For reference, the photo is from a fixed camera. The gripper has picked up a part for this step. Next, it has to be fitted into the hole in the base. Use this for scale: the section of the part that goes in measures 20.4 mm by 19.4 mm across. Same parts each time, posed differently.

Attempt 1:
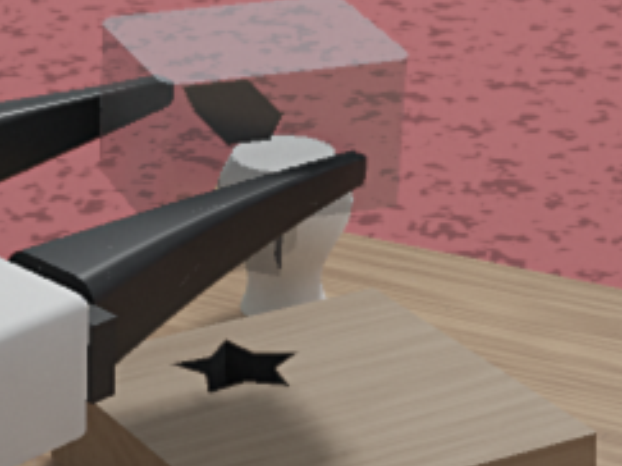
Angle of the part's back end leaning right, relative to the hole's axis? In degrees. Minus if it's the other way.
3
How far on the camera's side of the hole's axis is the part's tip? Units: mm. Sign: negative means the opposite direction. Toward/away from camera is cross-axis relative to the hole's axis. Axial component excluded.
0
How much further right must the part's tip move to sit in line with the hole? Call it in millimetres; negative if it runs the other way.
-1
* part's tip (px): (244, 257)
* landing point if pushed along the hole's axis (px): (245, 367)
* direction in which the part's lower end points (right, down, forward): [-0.04, 0.92, 0.40]

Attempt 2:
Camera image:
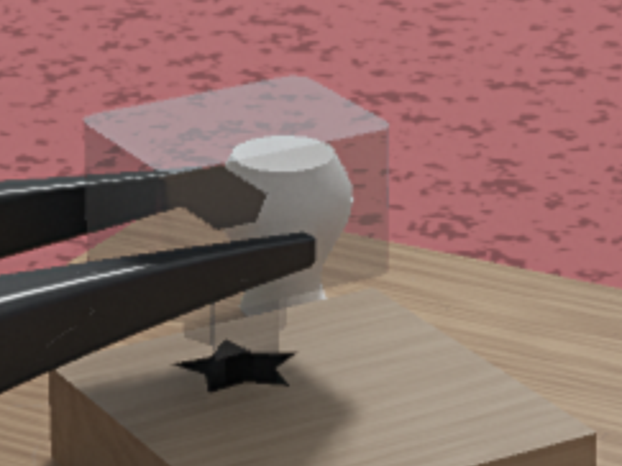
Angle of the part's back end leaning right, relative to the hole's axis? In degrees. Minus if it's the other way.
0
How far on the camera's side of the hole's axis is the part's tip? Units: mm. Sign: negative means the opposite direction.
0
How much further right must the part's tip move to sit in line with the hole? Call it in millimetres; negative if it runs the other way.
0
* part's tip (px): (238, 340)
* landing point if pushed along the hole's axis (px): (238, 366)
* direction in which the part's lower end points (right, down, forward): [0.02, 0.93, 0.36]

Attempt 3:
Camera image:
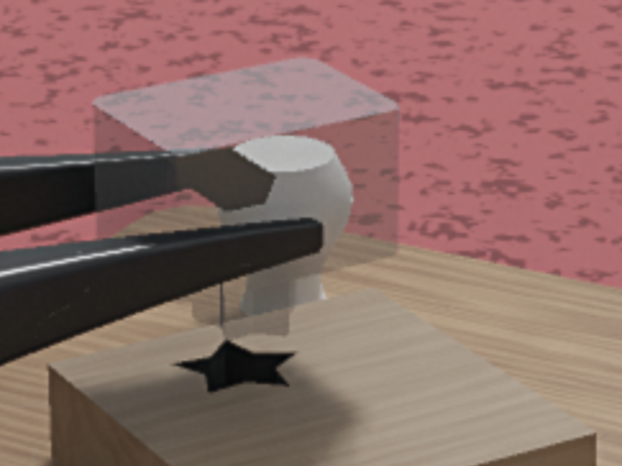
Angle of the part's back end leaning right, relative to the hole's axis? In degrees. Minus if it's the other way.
0
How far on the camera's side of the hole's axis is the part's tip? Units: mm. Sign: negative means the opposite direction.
-1
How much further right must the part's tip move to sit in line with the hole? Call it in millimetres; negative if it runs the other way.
-2
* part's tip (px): (247, 322)
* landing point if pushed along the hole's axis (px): (247, 364)
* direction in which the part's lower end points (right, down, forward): [0.02, 0.93, 0.36]

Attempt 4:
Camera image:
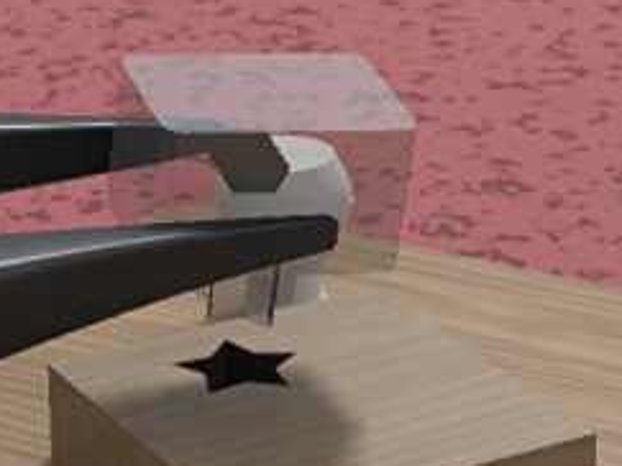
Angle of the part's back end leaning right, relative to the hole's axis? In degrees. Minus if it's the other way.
7
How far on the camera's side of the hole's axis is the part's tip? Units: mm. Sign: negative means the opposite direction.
-1
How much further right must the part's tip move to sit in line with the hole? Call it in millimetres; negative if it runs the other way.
0
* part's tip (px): (240, 304)
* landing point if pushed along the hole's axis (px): (240, 365)
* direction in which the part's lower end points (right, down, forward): [-0.11, 0.90, 0.41]

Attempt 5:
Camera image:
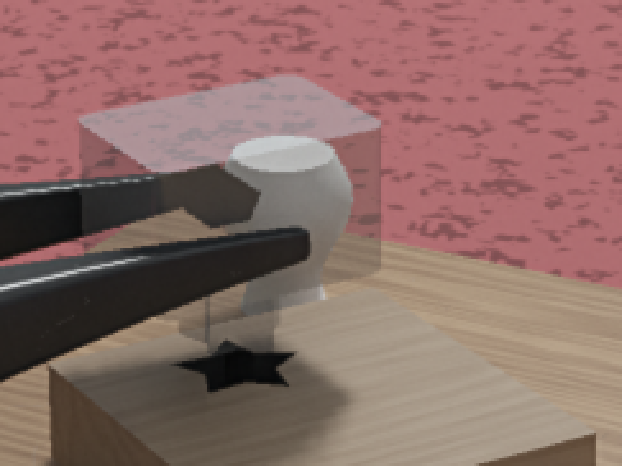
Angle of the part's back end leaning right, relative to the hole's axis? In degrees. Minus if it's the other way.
0
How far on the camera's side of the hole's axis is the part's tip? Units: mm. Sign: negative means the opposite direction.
-5
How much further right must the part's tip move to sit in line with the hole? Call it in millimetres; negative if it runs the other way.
1
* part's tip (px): (233, 337)
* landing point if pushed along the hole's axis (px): (233, 356)
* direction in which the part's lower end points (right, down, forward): [0.02, 0.93, 0.36]

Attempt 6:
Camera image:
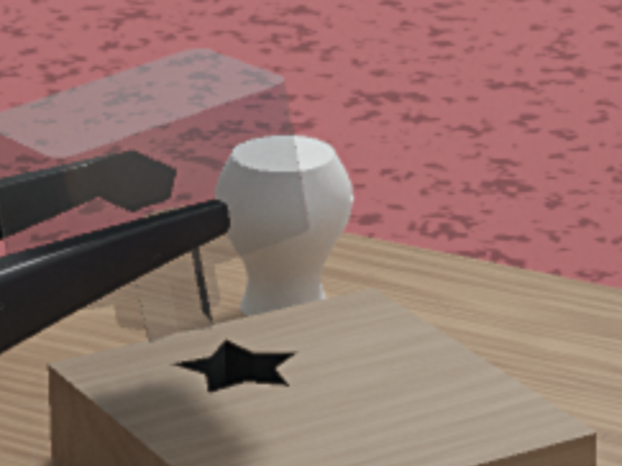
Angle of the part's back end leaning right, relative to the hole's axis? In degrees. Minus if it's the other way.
-9
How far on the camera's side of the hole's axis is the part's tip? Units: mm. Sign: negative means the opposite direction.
7
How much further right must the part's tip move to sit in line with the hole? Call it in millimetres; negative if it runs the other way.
12
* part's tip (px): (172, 321)
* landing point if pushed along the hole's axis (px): (174, 383)
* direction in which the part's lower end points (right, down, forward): [0.17, 0.93, 0.33]

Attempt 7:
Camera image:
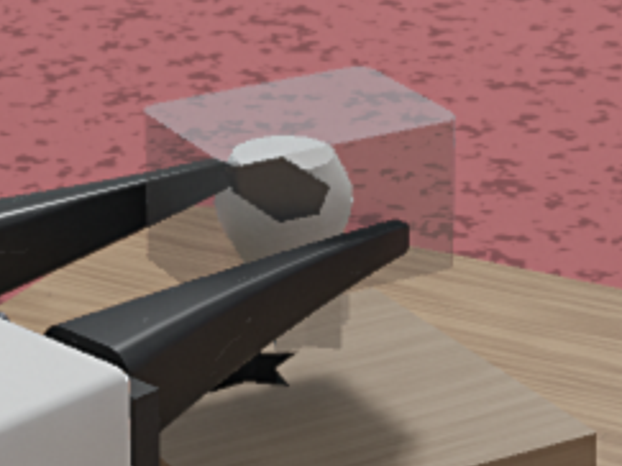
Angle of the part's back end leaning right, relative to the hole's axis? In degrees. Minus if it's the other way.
0
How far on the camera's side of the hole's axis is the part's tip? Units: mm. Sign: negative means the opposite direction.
8
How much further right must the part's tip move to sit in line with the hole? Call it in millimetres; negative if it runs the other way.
-12
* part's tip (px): (299, 334)
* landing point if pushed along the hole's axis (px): (300, 383)
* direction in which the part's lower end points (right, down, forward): [0.02, 0.93, 0.36]

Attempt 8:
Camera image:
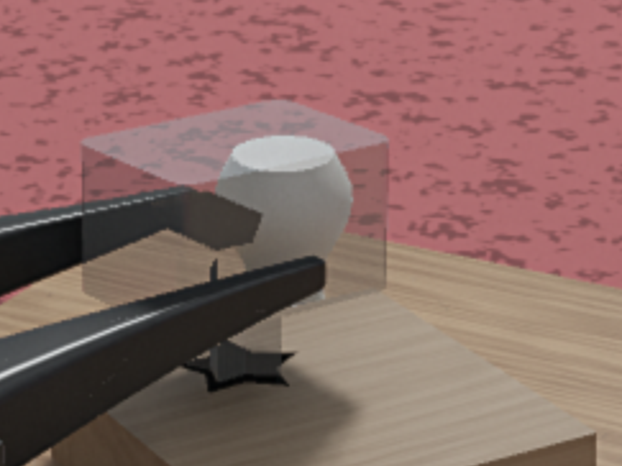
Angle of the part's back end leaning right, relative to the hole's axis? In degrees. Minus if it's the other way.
1
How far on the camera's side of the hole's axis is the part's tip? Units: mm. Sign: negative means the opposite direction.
6
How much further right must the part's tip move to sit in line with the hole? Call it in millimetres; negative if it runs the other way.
1
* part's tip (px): (235, 364)
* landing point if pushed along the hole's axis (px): (235, 378)
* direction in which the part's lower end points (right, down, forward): [0.00, 0.95, 0.30]
